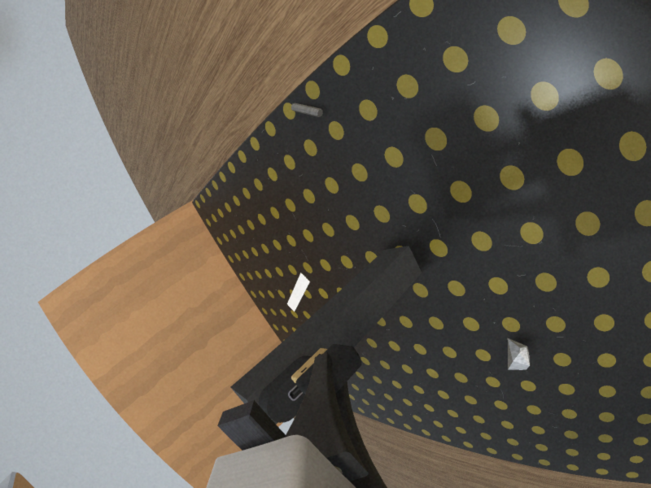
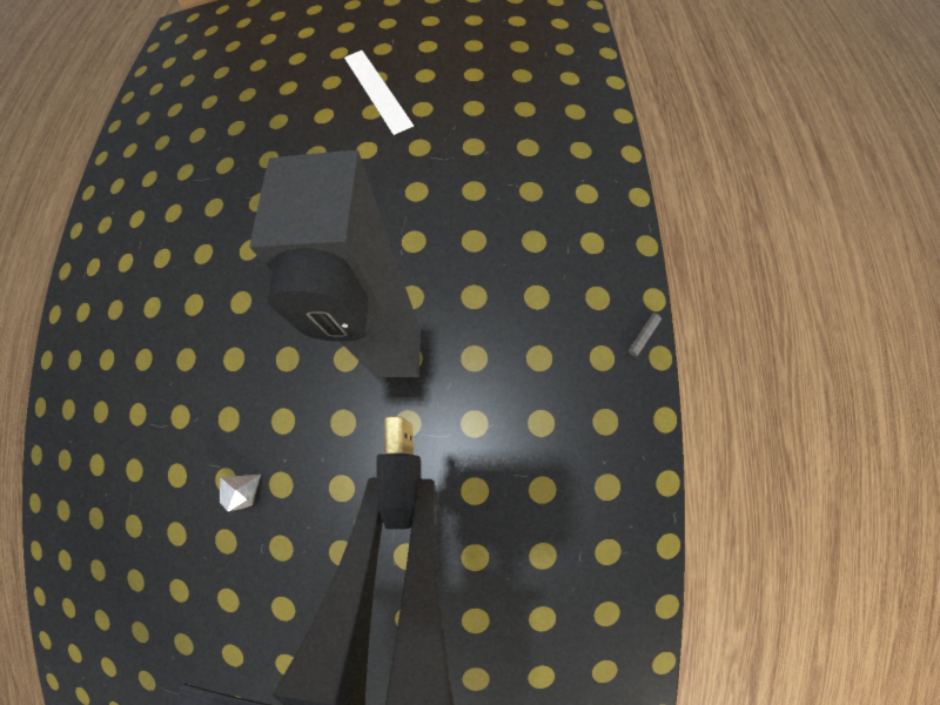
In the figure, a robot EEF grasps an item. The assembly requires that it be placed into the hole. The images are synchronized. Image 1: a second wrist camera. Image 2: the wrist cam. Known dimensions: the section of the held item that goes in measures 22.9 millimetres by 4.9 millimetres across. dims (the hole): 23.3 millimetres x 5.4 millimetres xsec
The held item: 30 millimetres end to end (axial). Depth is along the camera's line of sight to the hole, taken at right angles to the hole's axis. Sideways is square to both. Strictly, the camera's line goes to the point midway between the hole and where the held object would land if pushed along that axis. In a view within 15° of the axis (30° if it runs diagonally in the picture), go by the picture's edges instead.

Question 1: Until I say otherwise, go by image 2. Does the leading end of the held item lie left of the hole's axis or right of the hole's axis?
Right
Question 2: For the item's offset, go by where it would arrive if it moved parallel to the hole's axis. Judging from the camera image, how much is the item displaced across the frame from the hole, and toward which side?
23 mm toward the right
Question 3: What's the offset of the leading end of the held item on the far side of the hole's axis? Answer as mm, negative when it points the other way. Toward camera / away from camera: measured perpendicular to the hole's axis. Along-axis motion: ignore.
-6
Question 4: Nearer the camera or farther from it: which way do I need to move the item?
Farther from it.
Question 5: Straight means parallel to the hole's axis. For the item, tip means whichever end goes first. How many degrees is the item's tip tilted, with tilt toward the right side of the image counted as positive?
-2°
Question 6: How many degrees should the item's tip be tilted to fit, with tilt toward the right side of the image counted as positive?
2°
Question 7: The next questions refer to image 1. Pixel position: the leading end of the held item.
[308, 365]
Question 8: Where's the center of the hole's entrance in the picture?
[304, 384]
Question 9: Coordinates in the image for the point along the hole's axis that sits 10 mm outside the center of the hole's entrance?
[313, 387]
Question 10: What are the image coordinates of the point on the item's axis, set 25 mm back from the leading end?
[337, 372]
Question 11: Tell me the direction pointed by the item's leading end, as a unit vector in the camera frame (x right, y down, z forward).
[-0.56, 0.15, 0.81]
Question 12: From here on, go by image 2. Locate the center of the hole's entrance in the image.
[328, 325]
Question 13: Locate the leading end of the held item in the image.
[399, 420]
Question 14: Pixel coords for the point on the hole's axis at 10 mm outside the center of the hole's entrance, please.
[325, 356]
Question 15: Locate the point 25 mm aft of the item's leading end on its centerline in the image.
[402, 507]
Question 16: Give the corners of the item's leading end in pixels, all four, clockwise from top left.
[383, 416], [401, 416], [413, 424], [397, 424]
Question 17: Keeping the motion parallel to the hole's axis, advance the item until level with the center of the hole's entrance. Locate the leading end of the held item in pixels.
[403, 323]
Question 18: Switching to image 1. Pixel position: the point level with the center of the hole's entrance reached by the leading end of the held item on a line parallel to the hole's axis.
[282, 356]
